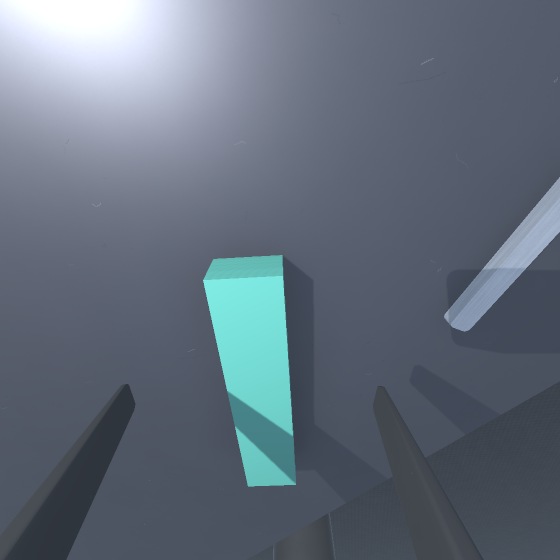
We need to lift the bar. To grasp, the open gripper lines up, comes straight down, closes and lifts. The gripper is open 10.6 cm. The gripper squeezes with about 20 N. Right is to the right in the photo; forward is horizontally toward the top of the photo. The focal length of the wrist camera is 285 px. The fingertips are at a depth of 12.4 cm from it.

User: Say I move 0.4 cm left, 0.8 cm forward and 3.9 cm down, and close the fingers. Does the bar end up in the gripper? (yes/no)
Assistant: yes

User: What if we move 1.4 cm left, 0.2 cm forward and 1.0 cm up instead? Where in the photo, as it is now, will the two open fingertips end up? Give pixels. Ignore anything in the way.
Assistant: (84, 411) and (347, 412)

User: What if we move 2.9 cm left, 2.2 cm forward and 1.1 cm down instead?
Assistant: (64, 338) and (309, 340)

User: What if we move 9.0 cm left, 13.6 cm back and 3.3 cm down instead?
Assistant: (78, 479) and (216, 480)

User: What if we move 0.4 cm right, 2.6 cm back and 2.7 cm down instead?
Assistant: (172, 386) and (360, 387)

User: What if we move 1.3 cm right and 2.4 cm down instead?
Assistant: (179, 355) and (387, 356)

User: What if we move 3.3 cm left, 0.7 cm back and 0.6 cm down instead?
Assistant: (70, 393) and (298, 394)

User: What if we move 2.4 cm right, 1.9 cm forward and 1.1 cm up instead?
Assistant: (171, 382) and (456, 384)
